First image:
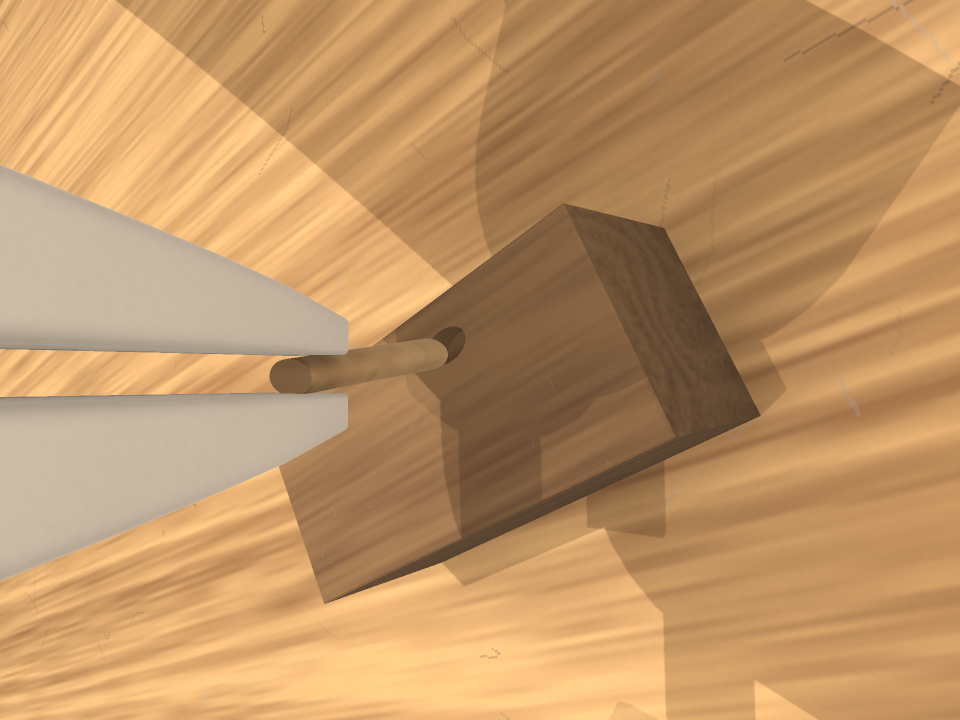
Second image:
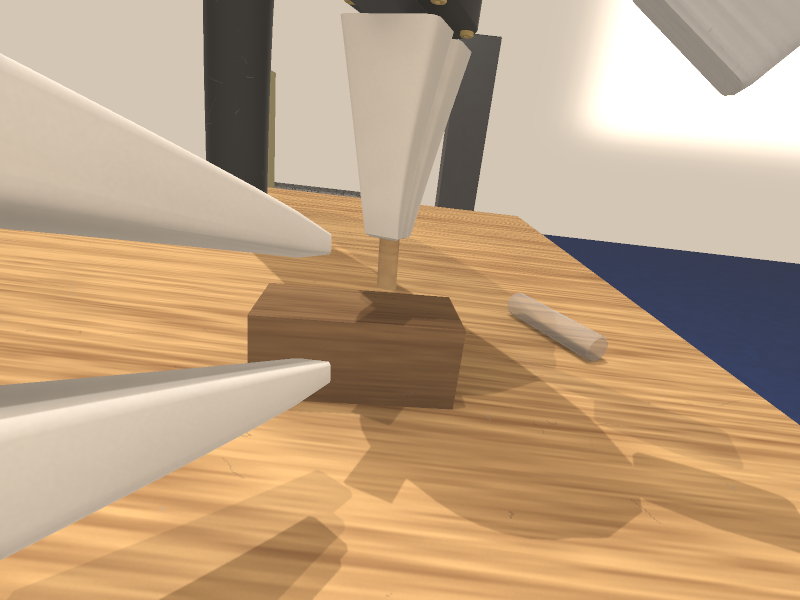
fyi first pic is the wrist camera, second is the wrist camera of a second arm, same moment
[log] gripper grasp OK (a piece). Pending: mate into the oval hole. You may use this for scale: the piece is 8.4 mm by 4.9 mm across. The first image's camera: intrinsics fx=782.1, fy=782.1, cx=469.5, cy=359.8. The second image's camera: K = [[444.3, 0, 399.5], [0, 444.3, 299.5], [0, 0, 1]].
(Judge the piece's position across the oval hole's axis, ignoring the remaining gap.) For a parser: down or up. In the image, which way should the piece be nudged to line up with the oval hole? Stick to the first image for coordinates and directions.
up
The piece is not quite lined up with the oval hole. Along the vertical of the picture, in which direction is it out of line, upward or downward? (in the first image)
Downward
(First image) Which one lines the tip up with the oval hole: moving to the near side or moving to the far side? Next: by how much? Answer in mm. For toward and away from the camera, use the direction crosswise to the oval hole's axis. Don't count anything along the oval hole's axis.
far side, 0.6 mm
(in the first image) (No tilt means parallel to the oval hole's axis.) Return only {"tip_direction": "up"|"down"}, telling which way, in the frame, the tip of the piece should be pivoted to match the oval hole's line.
{"tip_direction": "down"}
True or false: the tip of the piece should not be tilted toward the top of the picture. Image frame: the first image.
True
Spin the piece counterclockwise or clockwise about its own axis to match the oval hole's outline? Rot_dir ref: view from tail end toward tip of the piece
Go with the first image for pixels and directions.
counterclockwise
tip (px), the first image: (427, 354)
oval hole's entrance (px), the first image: (445, 346)
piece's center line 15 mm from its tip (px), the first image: (356, 366)
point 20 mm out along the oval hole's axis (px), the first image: (353, 348)
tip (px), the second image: (386, 287)
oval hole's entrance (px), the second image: (385, 297)
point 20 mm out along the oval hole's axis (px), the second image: (389, 251)
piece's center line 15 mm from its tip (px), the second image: (388, 252)
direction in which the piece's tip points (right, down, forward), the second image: [-0.08, 0.91, 0.41]
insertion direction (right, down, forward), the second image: [-0.11, 0.94, 0.33]
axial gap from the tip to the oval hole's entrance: 5.1 mm
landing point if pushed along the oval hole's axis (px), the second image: (385, 298)
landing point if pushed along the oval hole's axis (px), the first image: (448, 353)
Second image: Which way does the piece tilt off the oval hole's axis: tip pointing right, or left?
right
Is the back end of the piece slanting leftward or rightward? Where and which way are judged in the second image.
It slants leftward.
